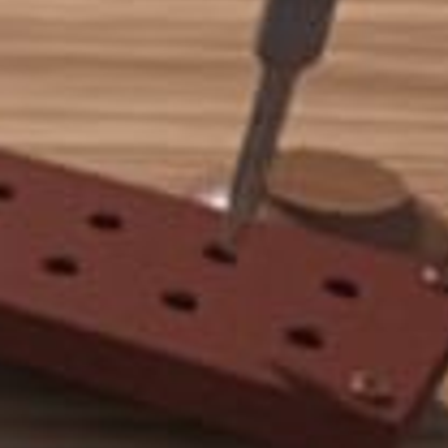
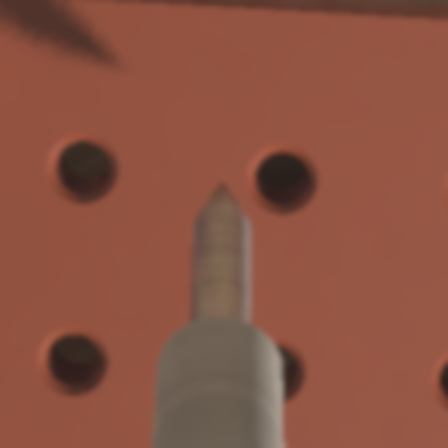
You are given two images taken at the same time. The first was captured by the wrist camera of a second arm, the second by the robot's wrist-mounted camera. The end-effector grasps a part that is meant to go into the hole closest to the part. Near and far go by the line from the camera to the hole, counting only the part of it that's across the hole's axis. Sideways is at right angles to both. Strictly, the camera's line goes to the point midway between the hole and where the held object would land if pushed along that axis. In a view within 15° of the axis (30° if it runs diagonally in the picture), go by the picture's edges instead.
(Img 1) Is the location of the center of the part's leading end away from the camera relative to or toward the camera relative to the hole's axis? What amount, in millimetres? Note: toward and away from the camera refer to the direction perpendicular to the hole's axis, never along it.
2.3 mm toward

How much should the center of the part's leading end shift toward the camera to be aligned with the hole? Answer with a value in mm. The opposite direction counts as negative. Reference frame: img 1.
-2.3

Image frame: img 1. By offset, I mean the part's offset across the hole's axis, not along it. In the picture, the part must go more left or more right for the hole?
More left

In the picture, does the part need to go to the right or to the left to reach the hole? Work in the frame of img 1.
It needs to go to the left.

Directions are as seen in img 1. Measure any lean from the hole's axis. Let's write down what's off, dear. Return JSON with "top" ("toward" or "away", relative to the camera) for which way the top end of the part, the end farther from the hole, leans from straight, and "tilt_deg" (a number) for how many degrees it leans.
{"top": "away", "tilt_deg": 18}

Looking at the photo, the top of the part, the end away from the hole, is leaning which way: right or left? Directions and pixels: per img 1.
right

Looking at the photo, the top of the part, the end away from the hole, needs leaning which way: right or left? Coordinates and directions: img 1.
left
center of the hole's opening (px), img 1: (182, 301)
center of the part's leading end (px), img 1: (229, 254)
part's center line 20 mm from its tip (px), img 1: (271, 104)
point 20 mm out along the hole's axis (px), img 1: (212, 167)
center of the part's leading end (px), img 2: (222, 185)
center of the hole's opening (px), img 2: (282, 179)
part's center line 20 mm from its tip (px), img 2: (220, 319)
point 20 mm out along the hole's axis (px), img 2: (282, 232)
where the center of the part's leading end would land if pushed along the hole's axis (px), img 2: (224, 163)
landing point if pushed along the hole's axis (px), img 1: (215, 314)
